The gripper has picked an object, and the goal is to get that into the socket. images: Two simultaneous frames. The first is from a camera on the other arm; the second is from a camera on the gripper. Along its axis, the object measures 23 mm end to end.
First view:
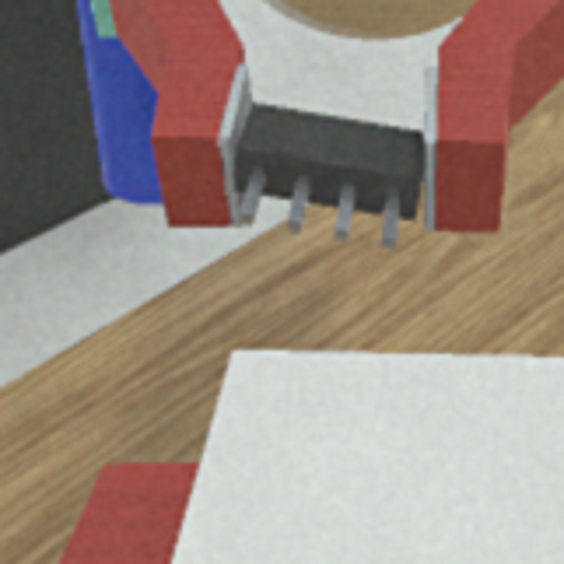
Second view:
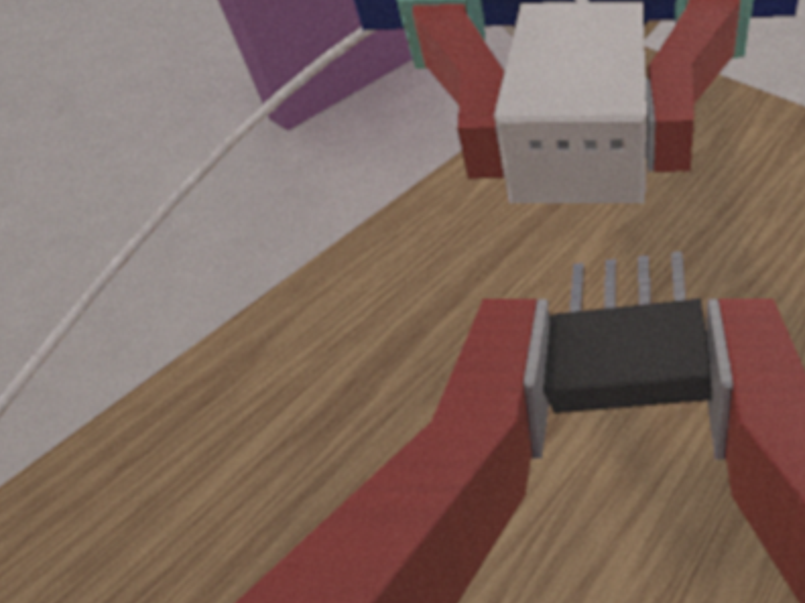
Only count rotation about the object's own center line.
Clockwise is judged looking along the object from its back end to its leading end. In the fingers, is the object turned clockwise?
No
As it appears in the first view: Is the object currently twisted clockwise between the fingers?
Yes
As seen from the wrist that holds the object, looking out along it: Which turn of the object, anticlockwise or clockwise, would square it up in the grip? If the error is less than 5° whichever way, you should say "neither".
Clockwise
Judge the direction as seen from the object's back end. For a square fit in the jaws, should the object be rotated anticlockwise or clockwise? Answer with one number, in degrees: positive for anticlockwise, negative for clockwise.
-10
